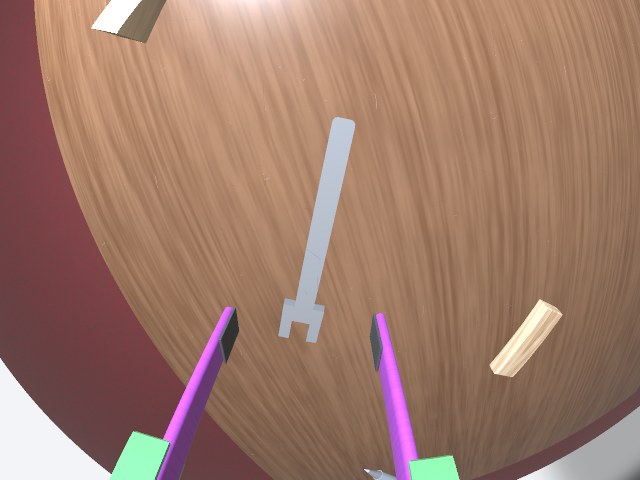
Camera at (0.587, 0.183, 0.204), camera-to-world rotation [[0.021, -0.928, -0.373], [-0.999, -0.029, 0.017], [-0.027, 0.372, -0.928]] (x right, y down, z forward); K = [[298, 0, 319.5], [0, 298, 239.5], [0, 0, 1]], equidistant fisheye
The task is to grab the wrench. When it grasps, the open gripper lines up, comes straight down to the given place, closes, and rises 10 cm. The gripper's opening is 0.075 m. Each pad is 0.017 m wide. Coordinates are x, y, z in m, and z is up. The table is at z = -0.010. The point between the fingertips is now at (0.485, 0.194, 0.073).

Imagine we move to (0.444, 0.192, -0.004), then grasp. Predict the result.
It's held firmly, and lifts cleanly.
